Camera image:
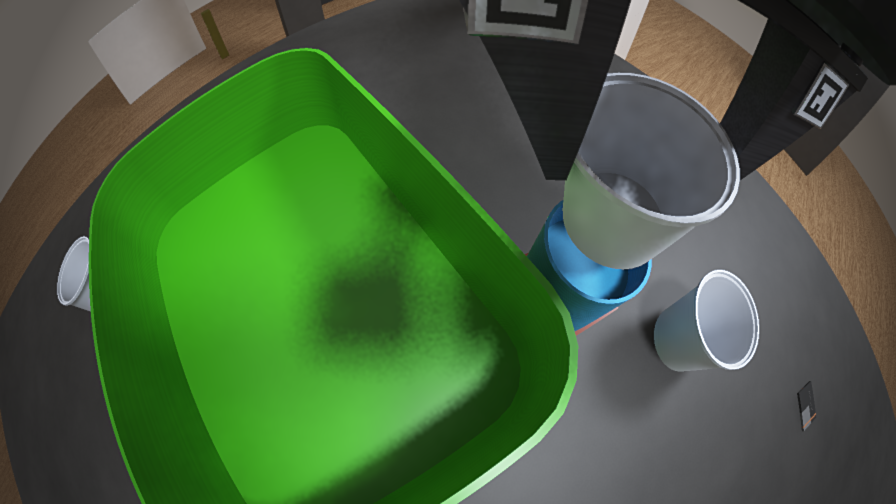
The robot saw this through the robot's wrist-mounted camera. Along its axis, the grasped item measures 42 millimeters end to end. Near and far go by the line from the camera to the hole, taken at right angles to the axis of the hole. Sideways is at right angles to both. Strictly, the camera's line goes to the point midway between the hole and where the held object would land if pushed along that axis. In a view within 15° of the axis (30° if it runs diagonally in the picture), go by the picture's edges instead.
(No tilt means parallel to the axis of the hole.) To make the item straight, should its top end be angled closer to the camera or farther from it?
It should be angled farther from the camera.
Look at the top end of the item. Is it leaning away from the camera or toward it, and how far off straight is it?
Toward the camera, 9 degrees
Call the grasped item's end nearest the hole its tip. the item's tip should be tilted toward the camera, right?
yes
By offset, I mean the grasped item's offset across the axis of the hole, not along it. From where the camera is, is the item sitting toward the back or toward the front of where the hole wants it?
back
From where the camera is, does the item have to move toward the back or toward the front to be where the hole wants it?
front
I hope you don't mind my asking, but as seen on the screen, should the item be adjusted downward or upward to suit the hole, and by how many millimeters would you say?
Downward, 2.6 mm
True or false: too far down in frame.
False
